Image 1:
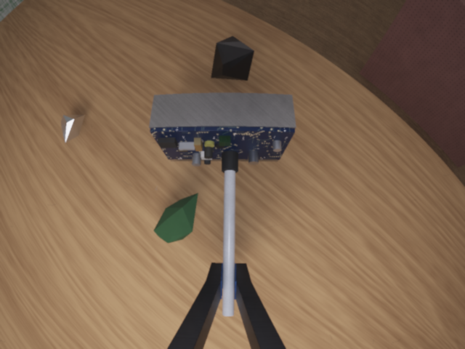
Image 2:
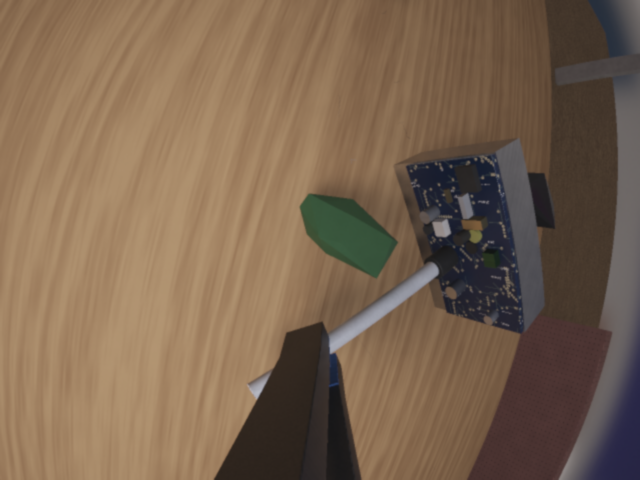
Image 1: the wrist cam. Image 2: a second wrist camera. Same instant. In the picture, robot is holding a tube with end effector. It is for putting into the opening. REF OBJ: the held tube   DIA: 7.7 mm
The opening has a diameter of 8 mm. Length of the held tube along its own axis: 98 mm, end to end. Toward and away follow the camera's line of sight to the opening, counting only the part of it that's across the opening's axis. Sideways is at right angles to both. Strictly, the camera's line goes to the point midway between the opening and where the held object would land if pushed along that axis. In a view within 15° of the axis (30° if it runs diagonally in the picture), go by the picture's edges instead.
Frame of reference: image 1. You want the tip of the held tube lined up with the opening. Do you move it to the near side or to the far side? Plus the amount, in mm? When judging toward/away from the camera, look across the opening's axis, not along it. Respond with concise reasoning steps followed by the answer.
Image 1: tip at [229, 171], opening at [229, 171]
Image 2: tip at [432, 268], opening at [432, 268]
Let g be the gap along the axis, d the offset away from image 1's camera, and s the offset to the right in image 1
s ≈ 0.0 mm
In image 1 it looks 0.2 mm out along the axis: 0.96 g + 0.29 d = 0.2
In image 2 it looks 0.0 mm across the axis (down is positive): -0.55 d + 0.83 s = 0.0
Solving: g = 0.2 mm, d = 0.0 mm
Answer: 0.0 mm
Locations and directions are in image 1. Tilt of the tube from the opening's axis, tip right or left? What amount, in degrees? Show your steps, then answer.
Tip at [229, 171]
50 mm back along its center line: [229, 244]
If it were straight, that would be at [229, 244]
The difference has a component of 0.6 px left
At about 1.51 px/mm, that's 0.6 / 1.51 = 0.4 mm
Its back end leans asin(0.4 / 50) = 0° that way
Answer: 0°
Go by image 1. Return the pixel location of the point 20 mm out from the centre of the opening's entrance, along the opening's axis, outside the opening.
[229, 199]
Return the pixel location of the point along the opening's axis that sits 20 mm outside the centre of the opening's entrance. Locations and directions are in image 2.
[404, 290]
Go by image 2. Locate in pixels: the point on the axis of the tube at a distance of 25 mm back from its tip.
[396, 295]
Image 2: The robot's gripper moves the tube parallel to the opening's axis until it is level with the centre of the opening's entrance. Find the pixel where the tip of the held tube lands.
[432, 268]
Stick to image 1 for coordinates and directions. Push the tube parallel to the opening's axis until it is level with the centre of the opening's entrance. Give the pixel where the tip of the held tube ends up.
[229, 171]
